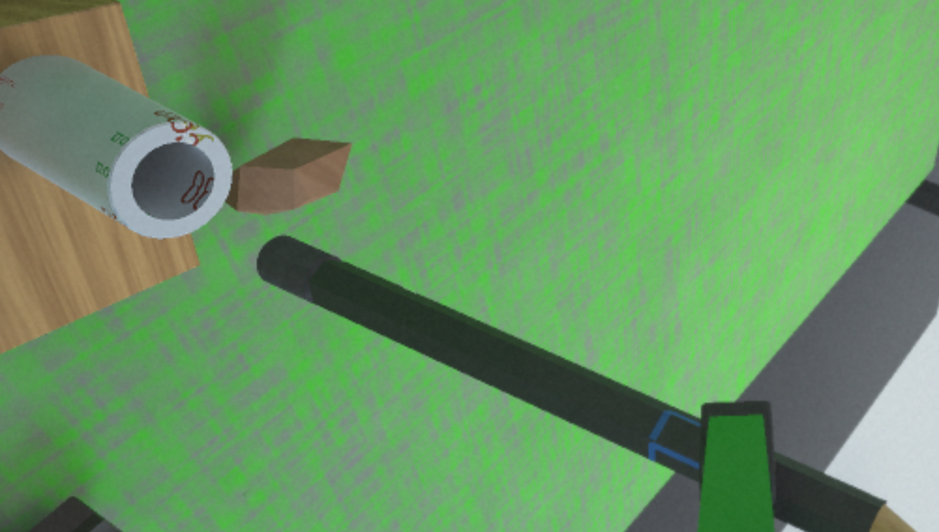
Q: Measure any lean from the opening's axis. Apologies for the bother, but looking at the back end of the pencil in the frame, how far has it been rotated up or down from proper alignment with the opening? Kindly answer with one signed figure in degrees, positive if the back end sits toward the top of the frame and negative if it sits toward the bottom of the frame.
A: +4°

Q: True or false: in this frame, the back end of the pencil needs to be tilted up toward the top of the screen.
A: False

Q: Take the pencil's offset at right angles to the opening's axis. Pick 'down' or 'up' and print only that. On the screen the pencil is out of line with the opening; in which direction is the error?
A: down

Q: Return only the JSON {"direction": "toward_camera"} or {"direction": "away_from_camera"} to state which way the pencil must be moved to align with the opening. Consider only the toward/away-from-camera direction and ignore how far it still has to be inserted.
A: {"direction": "away_from_camera"}

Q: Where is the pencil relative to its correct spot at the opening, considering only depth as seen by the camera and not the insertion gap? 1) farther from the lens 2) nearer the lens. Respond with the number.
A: 2
